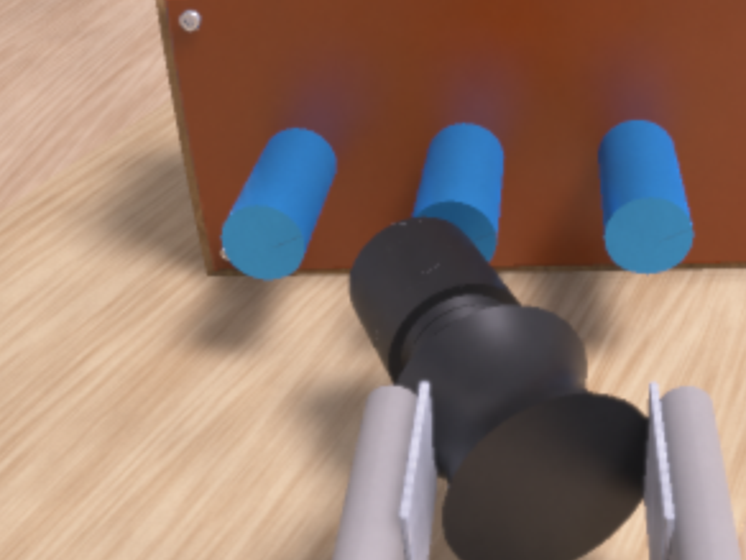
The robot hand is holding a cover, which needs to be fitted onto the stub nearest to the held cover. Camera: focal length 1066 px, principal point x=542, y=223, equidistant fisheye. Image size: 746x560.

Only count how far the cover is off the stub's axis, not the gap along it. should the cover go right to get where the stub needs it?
yes
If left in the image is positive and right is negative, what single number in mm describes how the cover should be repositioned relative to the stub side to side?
-5 mm
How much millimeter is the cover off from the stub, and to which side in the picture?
5 mm to the left
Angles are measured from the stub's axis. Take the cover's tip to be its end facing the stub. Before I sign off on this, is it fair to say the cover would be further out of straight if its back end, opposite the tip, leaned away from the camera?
No
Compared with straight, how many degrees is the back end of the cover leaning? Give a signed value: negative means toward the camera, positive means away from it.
-6°
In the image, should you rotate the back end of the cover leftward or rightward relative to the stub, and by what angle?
Leftward, 24°
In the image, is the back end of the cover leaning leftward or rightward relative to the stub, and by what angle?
Rightward, 24°
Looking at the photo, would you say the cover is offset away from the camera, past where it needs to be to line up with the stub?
Yes
